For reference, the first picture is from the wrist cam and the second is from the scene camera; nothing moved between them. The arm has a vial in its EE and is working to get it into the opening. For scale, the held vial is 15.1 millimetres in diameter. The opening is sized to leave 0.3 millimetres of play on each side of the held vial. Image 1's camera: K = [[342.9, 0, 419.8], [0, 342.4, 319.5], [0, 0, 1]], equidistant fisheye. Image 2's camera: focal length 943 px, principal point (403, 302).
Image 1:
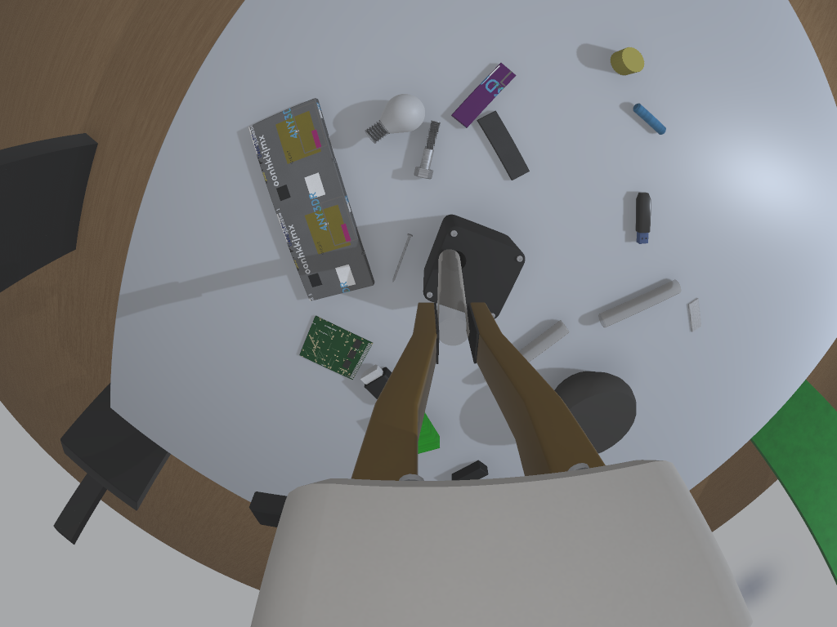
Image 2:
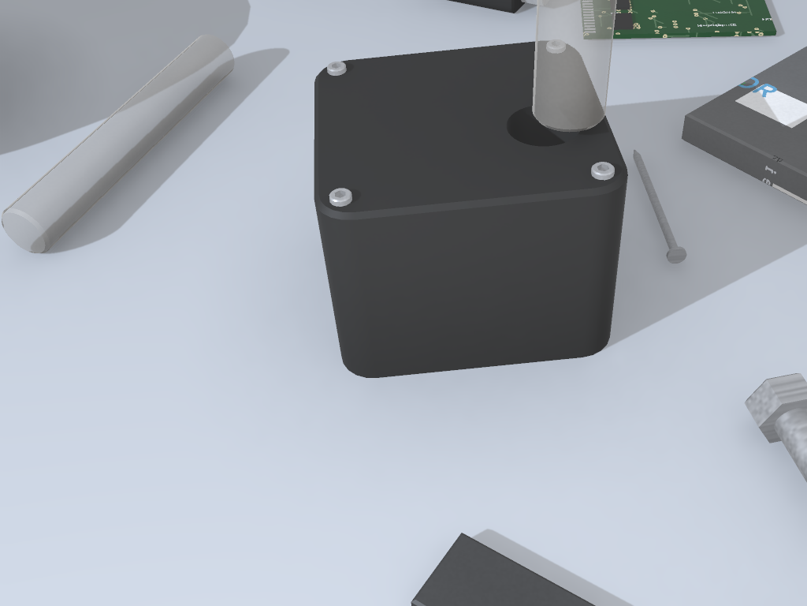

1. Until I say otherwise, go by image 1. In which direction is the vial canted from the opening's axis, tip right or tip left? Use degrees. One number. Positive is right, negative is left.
3

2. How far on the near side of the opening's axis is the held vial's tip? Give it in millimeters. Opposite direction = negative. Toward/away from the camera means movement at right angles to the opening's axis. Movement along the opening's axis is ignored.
3

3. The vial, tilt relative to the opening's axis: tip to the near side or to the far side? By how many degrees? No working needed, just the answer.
1° to the near side
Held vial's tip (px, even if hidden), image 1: (449, 258)
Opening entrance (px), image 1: (455, 261)
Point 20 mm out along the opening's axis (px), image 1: (457, 270)
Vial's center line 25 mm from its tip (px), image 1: (450, 272)
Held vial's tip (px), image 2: (568, 115)
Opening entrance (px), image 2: (543, 125)
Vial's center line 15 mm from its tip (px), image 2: (573, 48)
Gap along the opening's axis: 2 mm
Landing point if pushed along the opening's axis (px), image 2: (567, 124)
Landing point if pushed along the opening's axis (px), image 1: (449, 257)
